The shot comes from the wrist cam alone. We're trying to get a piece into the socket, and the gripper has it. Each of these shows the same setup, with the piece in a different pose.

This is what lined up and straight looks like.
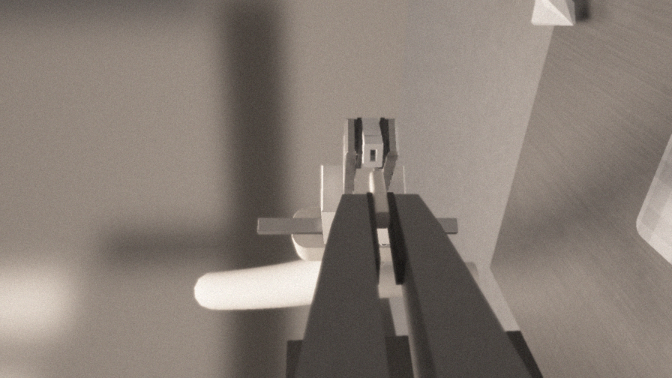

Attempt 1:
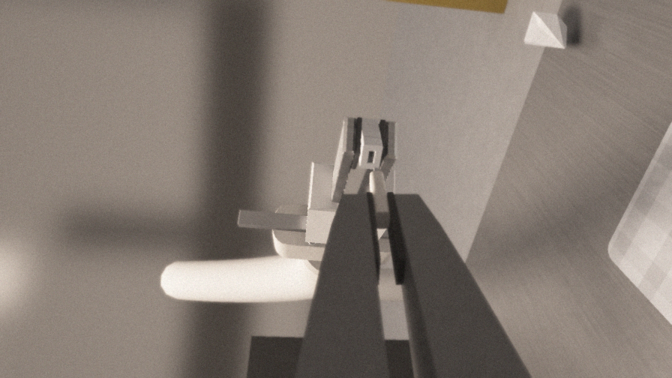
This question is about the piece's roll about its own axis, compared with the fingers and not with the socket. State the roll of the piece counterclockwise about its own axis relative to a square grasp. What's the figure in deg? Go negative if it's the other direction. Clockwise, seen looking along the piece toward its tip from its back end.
0
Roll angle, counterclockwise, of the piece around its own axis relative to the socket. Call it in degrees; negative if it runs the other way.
6
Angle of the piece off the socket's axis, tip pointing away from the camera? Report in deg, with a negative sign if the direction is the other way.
0
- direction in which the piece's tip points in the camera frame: [0.00, -0.56, 0.83]

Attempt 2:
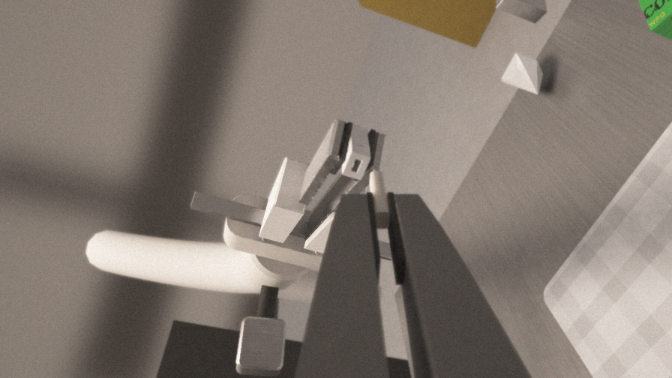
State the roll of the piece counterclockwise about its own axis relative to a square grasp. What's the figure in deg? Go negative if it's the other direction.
0
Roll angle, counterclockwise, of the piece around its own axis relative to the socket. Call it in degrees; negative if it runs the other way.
19
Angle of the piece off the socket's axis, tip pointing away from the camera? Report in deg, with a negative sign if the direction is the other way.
0
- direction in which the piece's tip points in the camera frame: [0.00, -0.56, 0.83]
